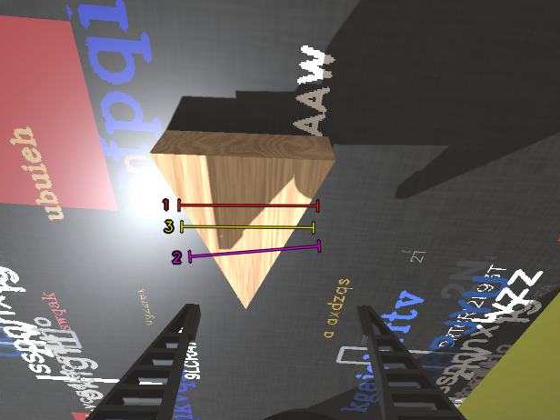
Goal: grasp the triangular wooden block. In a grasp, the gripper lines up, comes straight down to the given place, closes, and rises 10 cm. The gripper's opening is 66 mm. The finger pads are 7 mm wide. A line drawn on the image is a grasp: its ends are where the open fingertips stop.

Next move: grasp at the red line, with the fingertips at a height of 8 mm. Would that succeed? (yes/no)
yes
